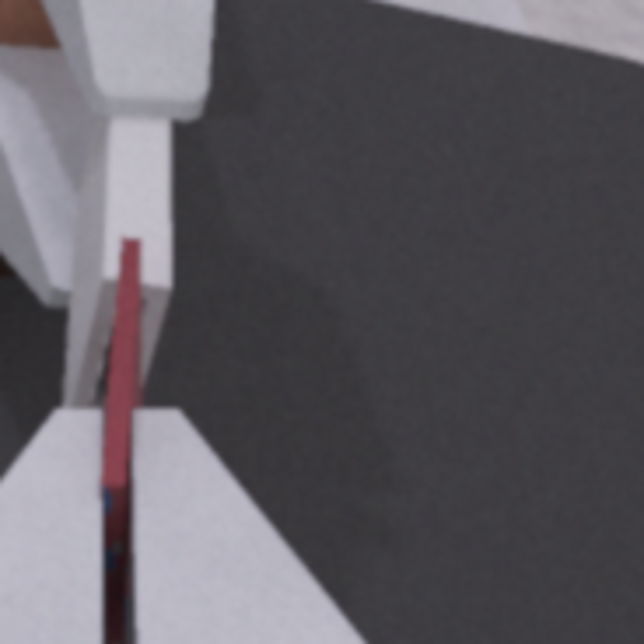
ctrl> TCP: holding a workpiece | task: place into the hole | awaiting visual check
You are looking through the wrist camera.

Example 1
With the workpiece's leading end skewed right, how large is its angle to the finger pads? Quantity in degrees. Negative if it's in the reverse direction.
4
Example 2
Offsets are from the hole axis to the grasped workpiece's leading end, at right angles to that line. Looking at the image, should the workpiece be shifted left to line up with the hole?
Yes
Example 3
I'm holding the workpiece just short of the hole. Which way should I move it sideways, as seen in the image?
Left.
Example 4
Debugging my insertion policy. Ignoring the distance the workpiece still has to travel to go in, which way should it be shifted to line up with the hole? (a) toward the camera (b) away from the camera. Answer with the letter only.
b
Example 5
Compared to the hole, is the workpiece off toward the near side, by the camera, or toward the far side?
Toward the near side, 13.1 mm.
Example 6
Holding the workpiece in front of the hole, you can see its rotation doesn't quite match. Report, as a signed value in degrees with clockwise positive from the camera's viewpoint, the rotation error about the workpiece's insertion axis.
-11 degrees
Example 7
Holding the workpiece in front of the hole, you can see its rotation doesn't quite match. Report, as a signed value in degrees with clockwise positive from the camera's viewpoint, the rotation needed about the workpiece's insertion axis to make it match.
+11 degrees
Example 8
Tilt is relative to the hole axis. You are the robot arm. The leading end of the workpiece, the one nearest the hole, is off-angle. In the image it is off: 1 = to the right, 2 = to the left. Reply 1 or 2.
1
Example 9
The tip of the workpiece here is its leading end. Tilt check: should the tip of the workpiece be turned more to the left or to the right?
left
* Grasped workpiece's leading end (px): (131, 322)
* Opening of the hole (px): (112, 374)
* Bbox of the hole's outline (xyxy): [82, 296, 145, 445]
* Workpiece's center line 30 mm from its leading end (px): (114, 553)
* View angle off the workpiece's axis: 44°
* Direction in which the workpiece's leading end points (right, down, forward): [0.10, -0.69, 0.72]
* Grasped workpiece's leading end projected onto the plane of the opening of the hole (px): (132, 291)
